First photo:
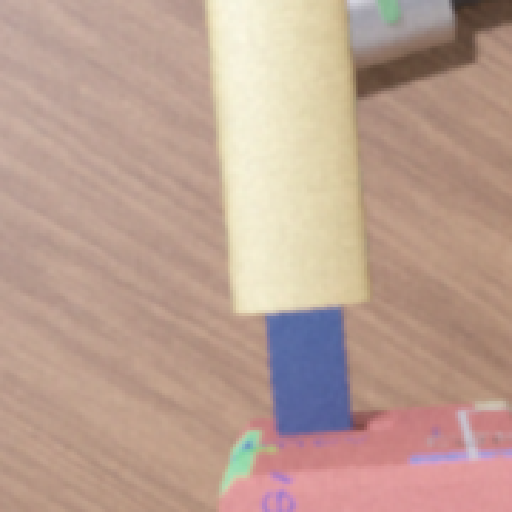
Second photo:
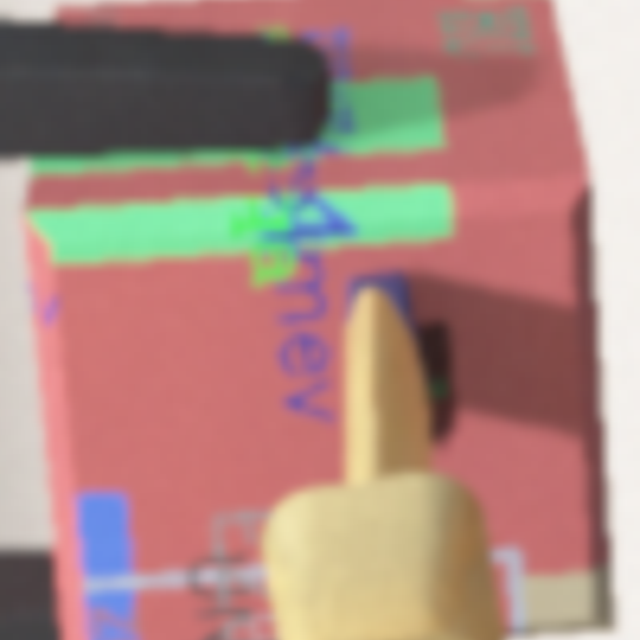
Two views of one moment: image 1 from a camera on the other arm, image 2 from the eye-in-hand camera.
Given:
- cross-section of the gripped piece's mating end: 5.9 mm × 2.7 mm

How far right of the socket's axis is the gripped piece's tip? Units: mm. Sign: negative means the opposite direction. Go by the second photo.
-1
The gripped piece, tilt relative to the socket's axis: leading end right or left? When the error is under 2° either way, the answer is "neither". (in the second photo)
neither
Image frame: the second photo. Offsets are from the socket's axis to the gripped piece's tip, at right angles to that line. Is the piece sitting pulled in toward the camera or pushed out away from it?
Pulled in toward the camera, 3 mm.
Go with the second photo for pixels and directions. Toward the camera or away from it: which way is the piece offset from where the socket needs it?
Toward
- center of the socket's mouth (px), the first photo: (352, 427)
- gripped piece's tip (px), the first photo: (314, 431)
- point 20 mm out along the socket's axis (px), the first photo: (333, 170)
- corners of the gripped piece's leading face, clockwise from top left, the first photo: (275, 431), (350, 424), (353, 430), (277, 438)
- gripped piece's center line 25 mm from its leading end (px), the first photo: (285, 106)
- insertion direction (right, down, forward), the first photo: [0.06, 0.99, 0.16]
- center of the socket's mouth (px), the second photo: (421, 387)
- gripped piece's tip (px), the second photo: (387, 330)
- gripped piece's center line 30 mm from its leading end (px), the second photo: (395, 566)
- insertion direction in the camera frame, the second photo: [-0.10, -0.34, 0.93]
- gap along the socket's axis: 0 mm
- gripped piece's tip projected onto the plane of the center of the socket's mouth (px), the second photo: (387, 329)
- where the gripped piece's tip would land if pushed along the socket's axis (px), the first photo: (314, 433)
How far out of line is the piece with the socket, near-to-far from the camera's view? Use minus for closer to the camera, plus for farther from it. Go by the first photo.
-1 mm
